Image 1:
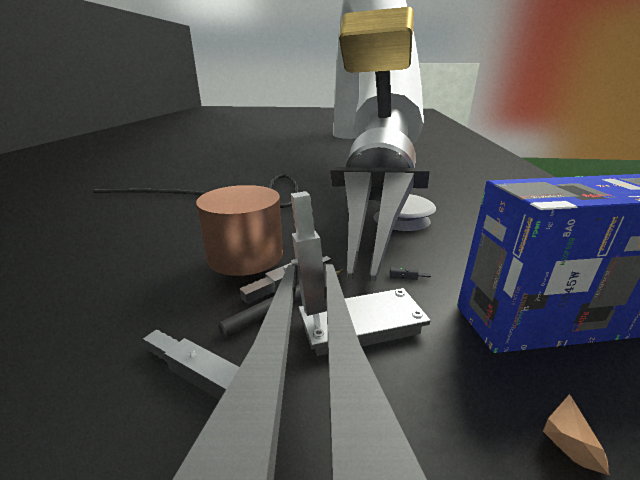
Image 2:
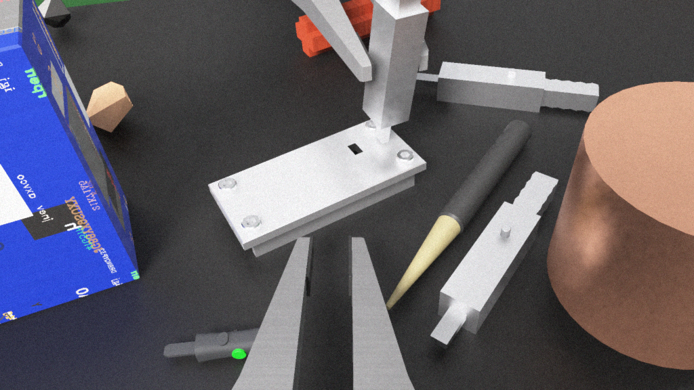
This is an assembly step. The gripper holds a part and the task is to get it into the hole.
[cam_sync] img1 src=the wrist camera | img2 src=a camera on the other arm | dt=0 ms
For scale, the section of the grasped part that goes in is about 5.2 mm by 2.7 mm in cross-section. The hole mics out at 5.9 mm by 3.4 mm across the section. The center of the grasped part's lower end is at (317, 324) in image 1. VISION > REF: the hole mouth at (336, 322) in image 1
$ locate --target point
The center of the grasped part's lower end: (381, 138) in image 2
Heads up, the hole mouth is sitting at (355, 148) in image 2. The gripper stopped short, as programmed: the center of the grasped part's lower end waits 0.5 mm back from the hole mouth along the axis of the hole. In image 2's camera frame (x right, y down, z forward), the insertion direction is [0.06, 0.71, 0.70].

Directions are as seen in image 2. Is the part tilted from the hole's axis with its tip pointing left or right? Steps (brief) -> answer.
Tip at (381, 138)
50 mm back along its center line: (399, 17)
If it were straight, that would be at (379, 13)
The difference has a component of 19.6 px right
At about 3.26 px/mm, that's 19.6 / 3.26 = 6.0 mm
Its back end leans asin(6.0 / 50) = 7° that way, so its tip points left
=> left
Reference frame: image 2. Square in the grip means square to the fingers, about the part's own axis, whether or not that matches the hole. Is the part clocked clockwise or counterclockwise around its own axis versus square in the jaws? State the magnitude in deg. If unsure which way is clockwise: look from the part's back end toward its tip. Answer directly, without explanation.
counterclockwise, 15 deg
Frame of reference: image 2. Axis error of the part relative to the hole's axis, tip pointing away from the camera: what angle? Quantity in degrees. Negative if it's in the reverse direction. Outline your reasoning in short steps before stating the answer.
If it were straight, the part would be seen about 51° from end-on
It's seen about 48° from end-on
Its back end leans 51 - 48 = 3° towards the camera, so its tip points away from the camera
=> +3
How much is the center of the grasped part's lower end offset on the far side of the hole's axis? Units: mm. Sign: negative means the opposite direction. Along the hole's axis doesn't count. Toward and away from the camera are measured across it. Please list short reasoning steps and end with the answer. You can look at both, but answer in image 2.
Image 2: tip at (381, 138), hole at (355, 148)
Image 1: tip at (317, 324), hole at (336, 322)
Let g be the gap along the axis, d the offset away from image 2's camera, and s the offset to the right in image 2
s ≈ 9.9 mm
In image 2 it looks 3.2 mm out along the axis: 0.76 g + 0.65 d - 0.02 s = 3.2
In image 1 it looks -1.4 mm out along the axis: 0.75 g - 0.65 d + 0.12 s = -1.4
Solving: g = 0.5 mm, d = 4.6 mm
=> +4.6
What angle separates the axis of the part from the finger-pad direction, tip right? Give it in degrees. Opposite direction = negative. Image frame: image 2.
-6
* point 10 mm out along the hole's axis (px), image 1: (336, 308)
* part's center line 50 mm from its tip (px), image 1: (306, 243)
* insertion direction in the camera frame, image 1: [0.00, 0.89, 0.46]
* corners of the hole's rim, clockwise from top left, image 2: (347, 146), (355, 142), (363, 151), (355, 155)
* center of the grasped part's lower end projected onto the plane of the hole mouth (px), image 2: (381, 139)
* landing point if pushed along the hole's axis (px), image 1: (317, 325)
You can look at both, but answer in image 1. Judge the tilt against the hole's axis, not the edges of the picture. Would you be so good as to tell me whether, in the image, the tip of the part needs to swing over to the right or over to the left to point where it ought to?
It needs to swing 6° over to the left.
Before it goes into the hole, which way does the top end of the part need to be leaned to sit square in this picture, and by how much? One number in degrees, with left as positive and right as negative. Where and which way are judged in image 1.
-6°
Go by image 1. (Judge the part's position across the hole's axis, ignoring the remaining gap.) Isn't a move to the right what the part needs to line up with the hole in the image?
Yes
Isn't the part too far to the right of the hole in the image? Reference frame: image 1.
No
